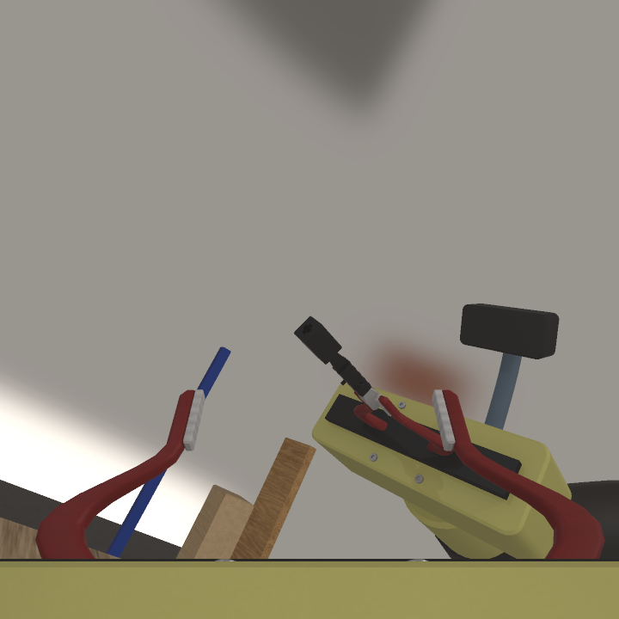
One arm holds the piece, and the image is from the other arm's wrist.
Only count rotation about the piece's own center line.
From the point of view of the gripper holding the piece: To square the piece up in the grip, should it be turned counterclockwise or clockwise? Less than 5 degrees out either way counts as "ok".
Clockwise
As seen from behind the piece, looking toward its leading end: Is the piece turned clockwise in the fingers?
No
